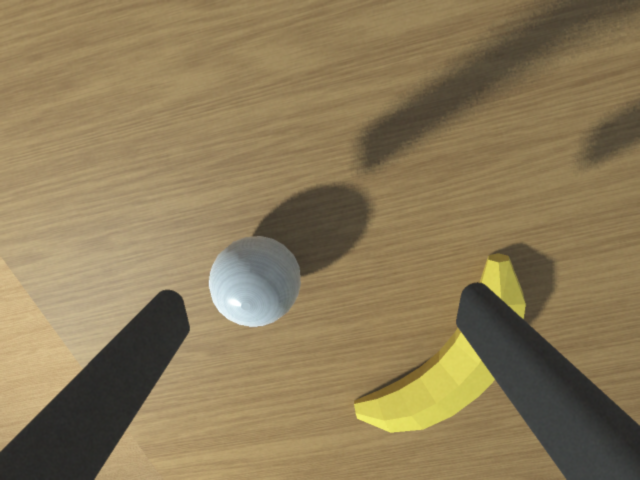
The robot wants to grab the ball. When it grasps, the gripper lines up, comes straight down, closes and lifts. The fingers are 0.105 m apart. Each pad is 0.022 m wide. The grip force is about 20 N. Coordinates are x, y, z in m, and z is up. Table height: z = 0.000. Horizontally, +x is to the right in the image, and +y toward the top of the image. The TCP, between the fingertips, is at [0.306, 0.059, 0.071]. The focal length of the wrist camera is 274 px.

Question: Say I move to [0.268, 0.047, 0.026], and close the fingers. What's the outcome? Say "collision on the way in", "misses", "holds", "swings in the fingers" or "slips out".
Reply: holds

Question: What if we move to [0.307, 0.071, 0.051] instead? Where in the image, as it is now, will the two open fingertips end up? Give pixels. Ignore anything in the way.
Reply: [205, 262] and [443, 257]

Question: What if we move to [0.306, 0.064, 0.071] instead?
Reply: [185, 302] and [460, 296]

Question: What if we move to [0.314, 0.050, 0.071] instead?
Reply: [209, 332] and [471, 326]

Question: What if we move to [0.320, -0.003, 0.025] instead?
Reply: [258, 349] and [426, 345]

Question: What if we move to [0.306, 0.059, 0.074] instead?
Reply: [183, 318] and [461, 311]

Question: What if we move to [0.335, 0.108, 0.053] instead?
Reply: [259, 178] and [531, 171]

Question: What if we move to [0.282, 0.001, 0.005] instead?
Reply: [209, 323] and [361, 320]

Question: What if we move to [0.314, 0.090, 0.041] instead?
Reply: [222, 214] and [455, 209]
